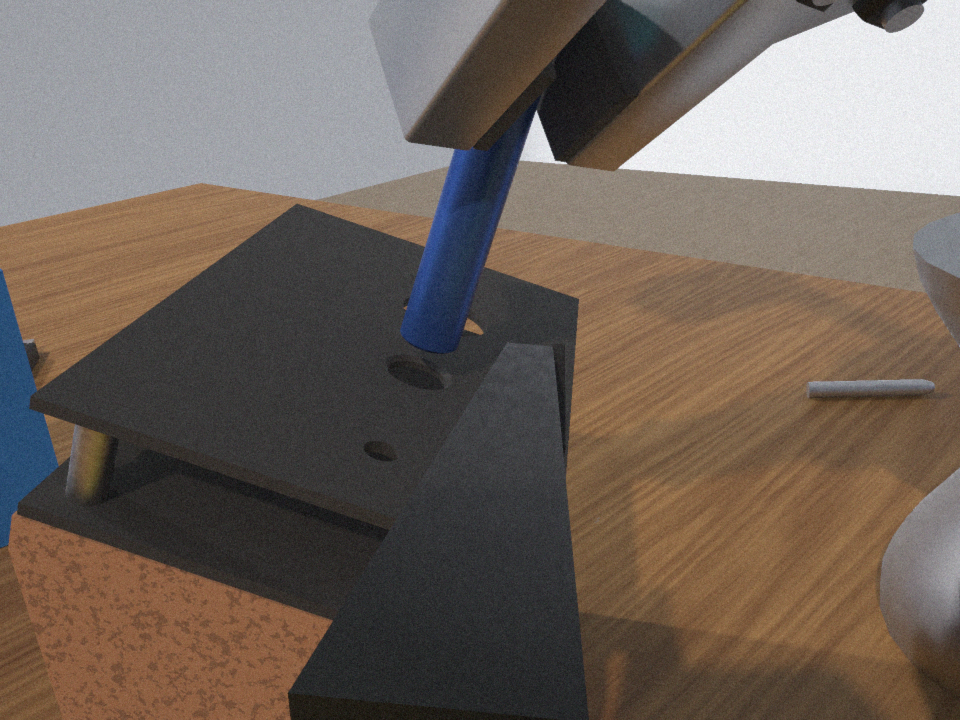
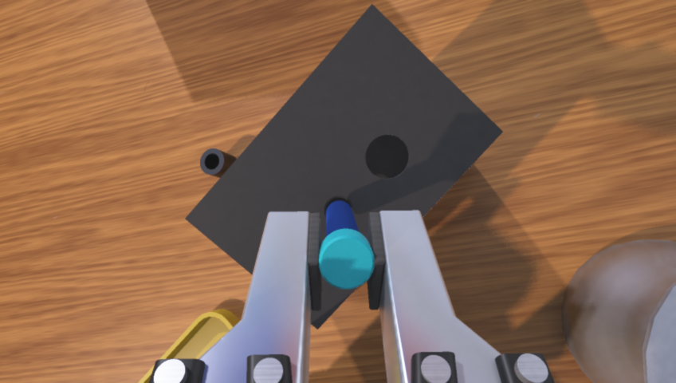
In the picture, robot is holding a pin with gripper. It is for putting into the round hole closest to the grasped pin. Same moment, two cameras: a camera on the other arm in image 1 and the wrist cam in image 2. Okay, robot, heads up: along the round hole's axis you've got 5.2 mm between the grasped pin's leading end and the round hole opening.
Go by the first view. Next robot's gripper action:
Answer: It's lined up and straight, so slide it straight in.
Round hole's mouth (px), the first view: [418, 371]
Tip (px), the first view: [428, 340]
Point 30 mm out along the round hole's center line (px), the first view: [478, 179]
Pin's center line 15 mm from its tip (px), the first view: [458, 246]
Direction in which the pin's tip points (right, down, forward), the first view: [-0.30, 0.87, 0.40]
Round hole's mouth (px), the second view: [338, 210]
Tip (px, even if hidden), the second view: [339, 213]
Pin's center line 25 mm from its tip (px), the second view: [341, 231]
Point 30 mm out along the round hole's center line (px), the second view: [342, 230]
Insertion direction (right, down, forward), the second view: [-0.03, -0.13, 0.99]
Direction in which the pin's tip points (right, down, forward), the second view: [-0.03, -0.14, 0.99]
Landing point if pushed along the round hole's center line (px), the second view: [338, 210]
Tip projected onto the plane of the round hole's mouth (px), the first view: [418, 371]
